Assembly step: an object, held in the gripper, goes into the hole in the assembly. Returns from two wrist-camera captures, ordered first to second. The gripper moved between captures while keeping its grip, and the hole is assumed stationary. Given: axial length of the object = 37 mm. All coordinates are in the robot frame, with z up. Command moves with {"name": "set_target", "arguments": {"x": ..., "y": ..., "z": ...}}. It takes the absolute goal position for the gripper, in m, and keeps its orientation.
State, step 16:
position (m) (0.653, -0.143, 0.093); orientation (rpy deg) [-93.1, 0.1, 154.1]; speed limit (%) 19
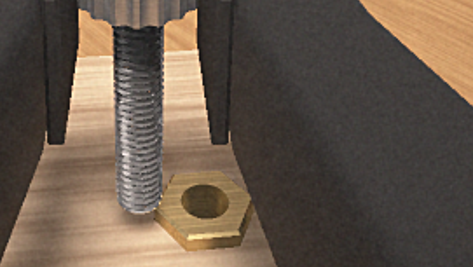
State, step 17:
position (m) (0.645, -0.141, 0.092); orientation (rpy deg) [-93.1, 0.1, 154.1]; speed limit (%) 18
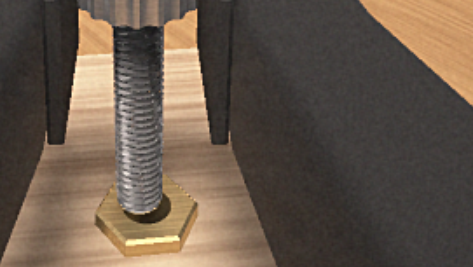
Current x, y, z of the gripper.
(0.645, -0.141, 0.092)
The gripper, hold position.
{"name": "set_target", "arguments": {"x": 0.645, "y": -0.141, "z": 0.092}}
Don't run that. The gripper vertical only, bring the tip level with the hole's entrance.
{"name": "set_target", "arguments": {"x": 0.645, "y": -0.141, "z": 0.091}}
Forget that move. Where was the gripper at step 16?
(0.653, -0.143, 0.093)
